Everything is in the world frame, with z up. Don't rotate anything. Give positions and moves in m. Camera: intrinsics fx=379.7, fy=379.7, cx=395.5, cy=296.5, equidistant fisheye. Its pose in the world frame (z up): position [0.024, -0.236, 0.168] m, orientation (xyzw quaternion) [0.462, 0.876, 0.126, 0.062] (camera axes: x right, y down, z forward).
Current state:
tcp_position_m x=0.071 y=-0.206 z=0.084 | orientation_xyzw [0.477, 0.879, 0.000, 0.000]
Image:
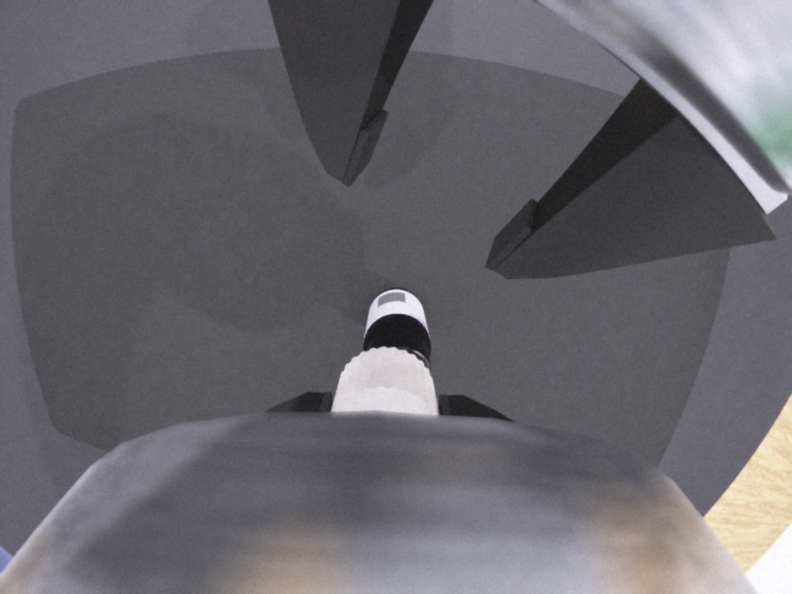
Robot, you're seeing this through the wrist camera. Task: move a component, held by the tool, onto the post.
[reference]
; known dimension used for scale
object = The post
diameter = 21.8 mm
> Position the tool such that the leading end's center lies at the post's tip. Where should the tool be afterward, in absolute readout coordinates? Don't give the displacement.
x=0.070 y=-0.202 z=0.076
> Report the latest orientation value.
[0.477, 0.879, 0.000, 0.000]
